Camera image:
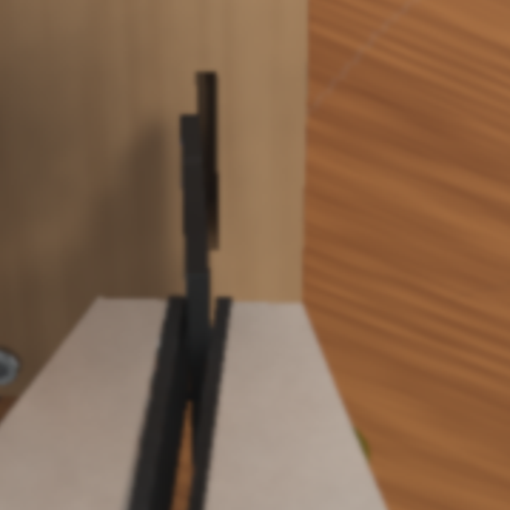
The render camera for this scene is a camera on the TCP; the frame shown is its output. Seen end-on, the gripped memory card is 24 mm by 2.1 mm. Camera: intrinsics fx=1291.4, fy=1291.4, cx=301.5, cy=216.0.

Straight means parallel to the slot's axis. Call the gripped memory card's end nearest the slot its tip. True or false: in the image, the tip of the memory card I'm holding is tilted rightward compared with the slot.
False

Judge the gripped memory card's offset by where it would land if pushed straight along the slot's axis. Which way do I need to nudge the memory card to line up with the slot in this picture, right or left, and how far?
Right, 0.9 mm
